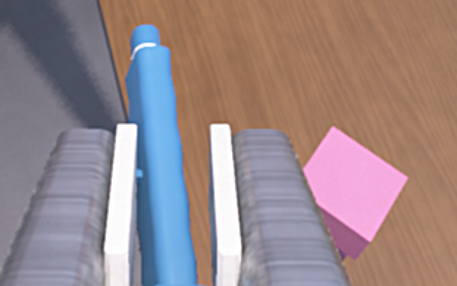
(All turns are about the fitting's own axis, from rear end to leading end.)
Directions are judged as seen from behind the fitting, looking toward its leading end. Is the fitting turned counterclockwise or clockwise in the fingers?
Clockwise

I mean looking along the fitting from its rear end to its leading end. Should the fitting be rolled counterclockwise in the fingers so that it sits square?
Yes

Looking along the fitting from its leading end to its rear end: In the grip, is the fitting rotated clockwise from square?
No
